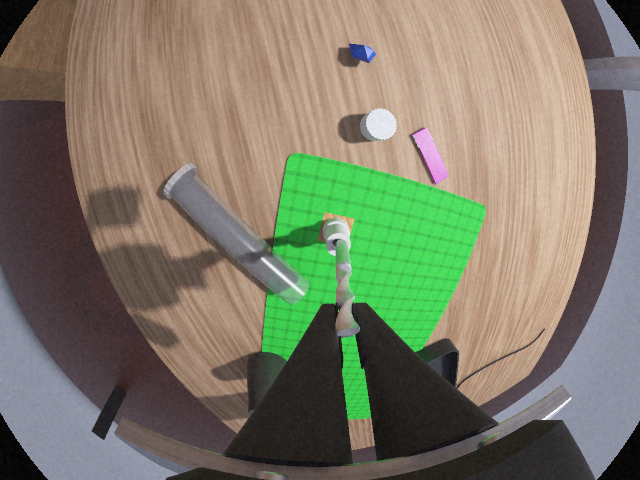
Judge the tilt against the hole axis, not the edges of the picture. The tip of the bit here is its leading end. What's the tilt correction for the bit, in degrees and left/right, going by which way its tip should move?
2° left

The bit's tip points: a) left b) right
b

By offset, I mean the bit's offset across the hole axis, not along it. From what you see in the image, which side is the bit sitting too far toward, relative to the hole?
The right

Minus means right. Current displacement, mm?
-2.2 mm

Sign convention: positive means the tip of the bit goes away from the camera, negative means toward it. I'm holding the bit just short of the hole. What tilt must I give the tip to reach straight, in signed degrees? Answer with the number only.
-3

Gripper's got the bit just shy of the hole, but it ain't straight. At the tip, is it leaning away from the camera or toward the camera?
Away
